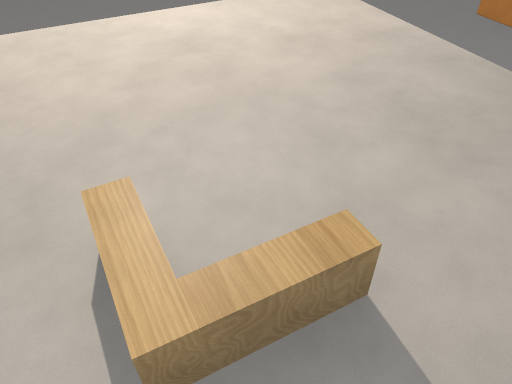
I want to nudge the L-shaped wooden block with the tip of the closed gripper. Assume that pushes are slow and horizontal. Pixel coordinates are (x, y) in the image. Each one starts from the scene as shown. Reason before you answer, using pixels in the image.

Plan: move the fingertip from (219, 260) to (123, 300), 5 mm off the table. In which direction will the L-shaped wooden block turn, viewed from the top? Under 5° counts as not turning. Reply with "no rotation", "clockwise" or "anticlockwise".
Center of mass: (203, 280)
Looking along the push, its line passes 15 mm right of the center of mass.
Pushing on the right turns it counterclockwise.
Answer: anticlockwise

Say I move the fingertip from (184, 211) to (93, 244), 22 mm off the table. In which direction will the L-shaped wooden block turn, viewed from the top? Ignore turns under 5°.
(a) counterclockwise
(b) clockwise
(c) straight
Center of mass: (203, 280)
Looking along the push, its line passes 36 mm right of the center of mass.
Pushing on the right turns it counterclockwise.
Answer: a
